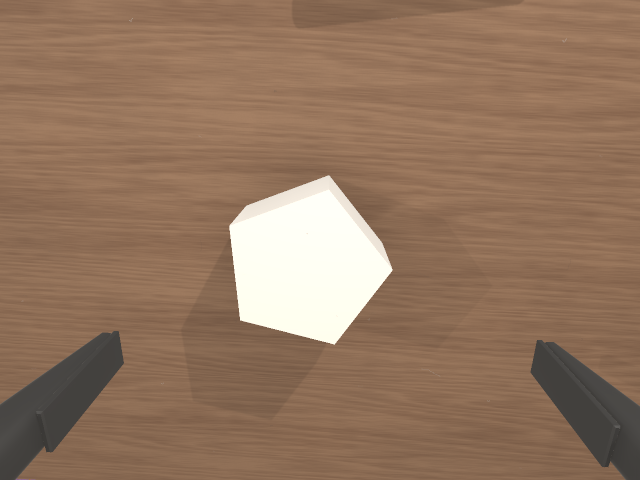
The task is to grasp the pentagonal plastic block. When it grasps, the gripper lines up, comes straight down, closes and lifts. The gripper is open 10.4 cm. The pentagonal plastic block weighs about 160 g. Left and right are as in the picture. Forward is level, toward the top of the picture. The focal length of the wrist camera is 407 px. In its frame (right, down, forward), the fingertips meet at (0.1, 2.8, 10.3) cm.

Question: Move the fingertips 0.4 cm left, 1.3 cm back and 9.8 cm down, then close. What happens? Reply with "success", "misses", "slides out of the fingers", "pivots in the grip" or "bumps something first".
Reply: success

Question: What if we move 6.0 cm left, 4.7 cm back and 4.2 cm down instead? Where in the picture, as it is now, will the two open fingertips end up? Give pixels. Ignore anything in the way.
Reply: (39, 389) and (304, 395)

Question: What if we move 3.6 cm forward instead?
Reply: (98, 209) and (559, 216)

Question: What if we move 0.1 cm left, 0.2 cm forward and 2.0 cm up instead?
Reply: (71, 393) and (577, 405)

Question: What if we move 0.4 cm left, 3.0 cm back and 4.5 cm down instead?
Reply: (179, 349) and (452, 355)
